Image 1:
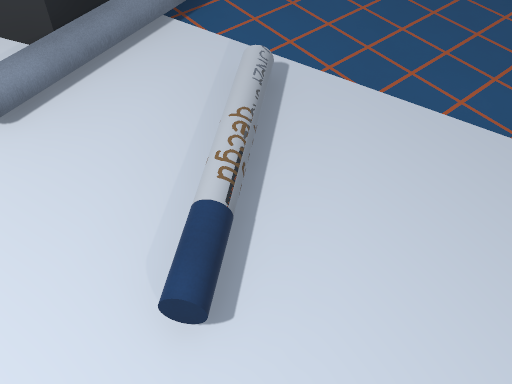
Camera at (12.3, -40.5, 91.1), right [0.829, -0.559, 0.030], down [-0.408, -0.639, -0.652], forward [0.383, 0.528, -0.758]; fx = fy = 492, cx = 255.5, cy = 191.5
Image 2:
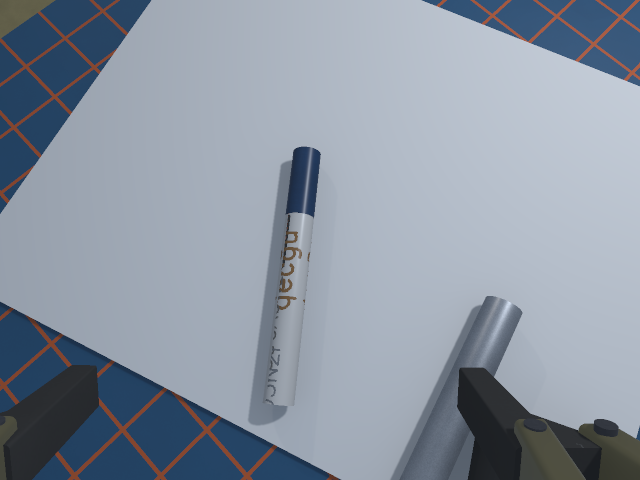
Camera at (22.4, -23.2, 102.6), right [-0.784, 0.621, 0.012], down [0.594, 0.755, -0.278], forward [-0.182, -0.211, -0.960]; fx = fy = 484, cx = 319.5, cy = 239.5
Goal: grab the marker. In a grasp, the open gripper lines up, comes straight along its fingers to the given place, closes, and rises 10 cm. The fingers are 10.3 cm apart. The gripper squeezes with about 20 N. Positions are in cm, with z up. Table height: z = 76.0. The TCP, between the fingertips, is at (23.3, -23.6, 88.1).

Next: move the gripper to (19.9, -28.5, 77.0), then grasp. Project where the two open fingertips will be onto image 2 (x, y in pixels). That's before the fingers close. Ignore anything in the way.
(194, 268) and (384, 270)

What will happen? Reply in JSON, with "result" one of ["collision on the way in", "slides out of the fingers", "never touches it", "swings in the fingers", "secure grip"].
{"result": "secure grip"}

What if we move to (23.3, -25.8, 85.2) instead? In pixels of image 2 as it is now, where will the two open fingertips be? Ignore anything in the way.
(100, 334) and (392, 336)

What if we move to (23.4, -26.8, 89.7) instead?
(5, 291) and (390, 294)

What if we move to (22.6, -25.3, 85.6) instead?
(119, 332) and (418, 334)

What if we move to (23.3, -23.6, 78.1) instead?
(186, 383) and (399, 385)

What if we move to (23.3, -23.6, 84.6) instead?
(140, 385) and (429, 386)

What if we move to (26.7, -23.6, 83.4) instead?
(73, 444) and (354, 446)

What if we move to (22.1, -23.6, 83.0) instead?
(181, 363) and (444, 365)
